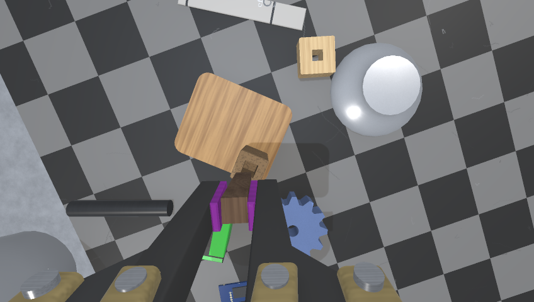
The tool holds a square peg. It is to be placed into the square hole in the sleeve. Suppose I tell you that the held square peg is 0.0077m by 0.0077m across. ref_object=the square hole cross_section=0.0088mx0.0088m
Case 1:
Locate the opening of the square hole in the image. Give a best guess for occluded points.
[249, 169]

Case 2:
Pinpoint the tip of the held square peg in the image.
[243, 179]

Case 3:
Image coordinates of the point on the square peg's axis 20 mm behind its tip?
[241, 188]

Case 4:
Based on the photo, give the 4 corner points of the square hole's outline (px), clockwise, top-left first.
[245, 160], [258, 165], [253, 178], [240, 173]

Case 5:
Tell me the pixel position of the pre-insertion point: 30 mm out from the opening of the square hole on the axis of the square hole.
[245, 180]

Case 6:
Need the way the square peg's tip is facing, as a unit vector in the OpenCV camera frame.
[-0.05, -0.05, 1.00]

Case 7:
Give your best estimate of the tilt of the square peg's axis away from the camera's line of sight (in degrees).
11

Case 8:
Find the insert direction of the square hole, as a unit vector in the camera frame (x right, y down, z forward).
[-0.02, -0.11, 0.99]

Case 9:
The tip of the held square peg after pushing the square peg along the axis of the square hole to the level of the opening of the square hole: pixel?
[247, 169]

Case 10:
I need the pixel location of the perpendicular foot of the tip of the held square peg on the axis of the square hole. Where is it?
[246, 178]

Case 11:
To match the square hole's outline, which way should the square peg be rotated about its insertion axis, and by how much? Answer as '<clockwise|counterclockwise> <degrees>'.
clockwise 24

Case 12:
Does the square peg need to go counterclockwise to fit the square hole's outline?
No

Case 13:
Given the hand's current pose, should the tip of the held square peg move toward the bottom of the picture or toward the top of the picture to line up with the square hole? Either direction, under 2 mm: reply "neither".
neither

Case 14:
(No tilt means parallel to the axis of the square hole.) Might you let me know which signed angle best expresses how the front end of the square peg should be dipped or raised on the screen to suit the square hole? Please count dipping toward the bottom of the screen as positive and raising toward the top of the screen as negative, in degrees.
-3°

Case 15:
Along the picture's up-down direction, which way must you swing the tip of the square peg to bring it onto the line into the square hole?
Upward
